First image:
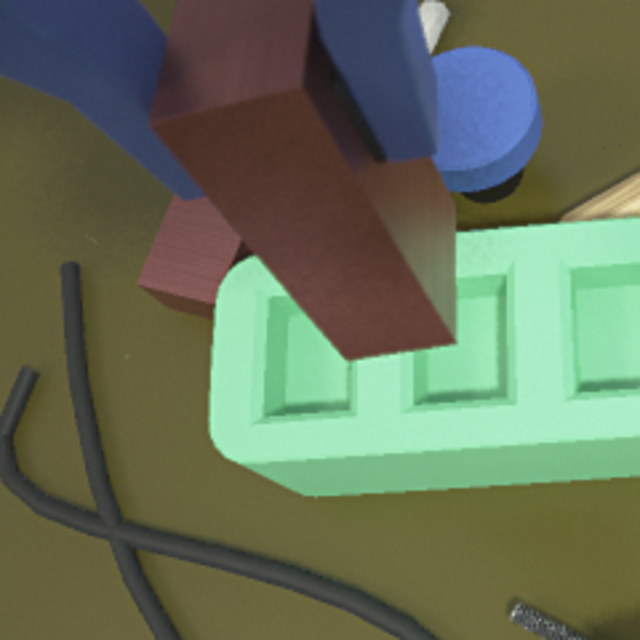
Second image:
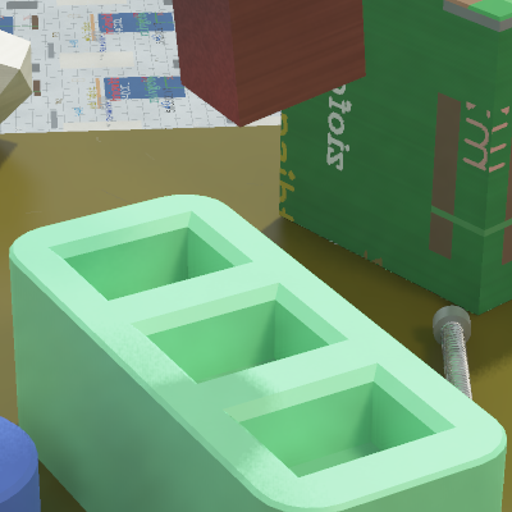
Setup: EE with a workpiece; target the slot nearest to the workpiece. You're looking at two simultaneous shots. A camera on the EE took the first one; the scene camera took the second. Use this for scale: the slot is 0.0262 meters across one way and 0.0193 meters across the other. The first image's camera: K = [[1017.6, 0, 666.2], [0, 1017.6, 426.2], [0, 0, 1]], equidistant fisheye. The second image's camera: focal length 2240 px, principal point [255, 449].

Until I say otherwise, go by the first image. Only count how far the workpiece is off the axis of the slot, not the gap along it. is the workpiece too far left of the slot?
no
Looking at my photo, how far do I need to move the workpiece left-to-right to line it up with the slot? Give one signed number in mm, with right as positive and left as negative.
-1.4 mm
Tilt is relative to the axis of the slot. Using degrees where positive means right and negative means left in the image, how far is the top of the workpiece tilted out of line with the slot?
-4°
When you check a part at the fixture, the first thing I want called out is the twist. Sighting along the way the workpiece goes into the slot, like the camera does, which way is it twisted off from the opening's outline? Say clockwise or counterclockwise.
counterclockwise
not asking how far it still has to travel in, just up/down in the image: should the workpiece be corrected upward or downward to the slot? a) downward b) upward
b
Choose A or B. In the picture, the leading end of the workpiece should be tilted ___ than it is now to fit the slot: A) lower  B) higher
B
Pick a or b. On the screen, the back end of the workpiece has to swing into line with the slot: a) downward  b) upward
a
